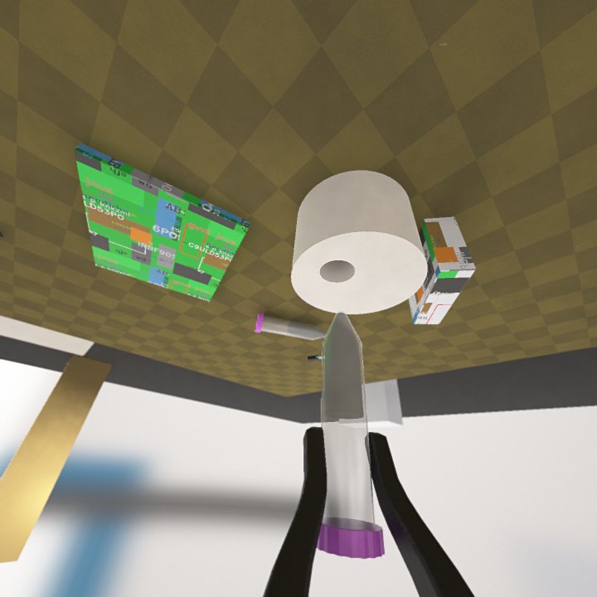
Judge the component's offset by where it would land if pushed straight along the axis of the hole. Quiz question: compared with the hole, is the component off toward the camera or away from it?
Toward it

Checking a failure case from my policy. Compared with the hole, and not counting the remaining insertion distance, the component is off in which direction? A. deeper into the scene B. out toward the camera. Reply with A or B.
B

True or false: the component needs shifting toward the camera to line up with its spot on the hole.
False

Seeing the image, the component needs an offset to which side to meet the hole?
The left

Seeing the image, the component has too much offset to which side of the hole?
The right
